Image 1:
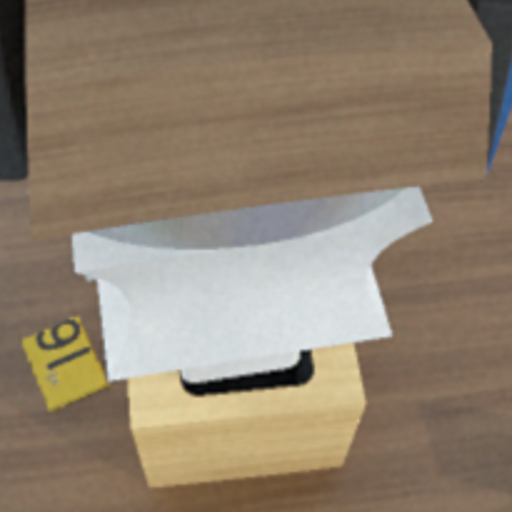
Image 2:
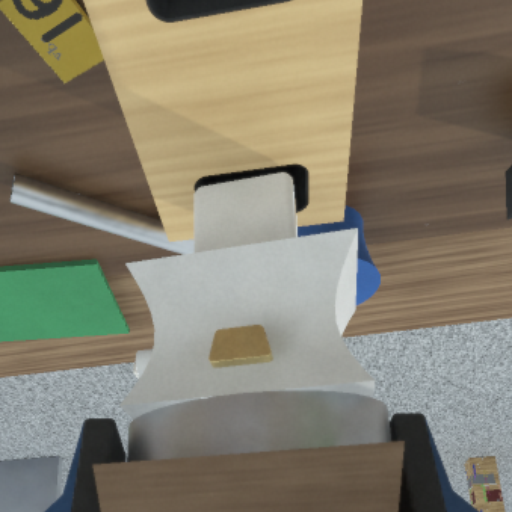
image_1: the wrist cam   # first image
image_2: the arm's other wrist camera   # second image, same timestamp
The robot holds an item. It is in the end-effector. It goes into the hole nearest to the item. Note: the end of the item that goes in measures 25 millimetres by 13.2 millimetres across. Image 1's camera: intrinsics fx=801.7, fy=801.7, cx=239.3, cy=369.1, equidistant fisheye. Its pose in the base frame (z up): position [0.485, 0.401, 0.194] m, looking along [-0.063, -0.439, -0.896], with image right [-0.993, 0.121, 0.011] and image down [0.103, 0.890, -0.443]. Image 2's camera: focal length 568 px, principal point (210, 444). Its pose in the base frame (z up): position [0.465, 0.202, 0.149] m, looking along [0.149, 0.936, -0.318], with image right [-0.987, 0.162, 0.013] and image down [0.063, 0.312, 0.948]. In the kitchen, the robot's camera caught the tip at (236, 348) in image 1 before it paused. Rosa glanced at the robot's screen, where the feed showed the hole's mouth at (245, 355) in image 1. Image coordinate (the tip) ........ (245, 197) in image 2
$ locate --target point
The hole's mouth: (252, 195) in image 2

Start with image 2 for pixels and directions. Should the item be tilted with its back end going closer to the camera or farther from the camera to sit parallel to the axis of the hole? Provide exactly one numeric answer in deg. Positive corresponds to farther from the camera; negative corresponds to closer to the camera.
0
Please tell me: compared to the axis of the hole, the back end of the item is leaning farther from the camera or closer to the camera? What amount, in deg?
0°
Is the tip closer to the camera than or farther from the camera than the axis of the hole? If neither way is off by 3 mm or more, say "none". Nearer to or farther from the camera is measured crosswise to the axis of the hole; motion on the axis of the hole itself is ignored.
none
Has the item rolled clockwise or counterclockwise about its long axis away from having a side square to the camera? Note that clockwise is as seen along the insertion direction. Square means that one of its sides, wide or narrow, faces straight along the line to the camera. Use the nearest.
Counterclockwise
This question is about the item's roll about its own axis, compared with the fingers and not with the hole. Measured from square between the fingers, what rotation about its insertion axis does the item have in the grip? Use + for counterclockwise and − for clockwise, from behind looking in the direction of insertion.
10°
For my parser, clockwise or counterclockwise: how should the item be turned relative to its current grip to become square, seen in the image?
clockwise
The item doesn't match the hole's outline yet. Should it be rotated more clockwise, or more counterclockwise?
It should be rotated more clockwise.
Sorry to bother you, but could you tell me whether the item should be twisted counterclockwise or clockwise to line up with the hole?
Clockwise
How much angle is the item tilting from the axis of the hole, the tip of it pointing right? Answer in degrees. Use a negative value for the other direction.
0
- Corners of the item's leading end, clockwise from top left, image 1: (177, 332), (284, 315), (296, 365), (186, 383)
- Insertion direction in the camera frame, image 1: [-0.01, 0.44, 0.90]
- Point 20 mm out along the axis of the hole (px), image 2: (255, 260)
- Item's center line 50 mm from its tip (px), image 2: (251, 373)
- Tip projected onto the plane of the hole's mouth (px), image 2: (245, 193)
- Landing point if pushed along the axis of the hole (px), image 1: (236, 351)
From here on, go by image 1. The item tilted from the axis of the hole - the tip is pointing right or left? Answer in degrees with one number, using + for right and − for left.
0
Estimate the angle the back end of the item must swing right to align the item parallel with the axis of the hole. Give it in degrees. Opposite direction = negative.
0
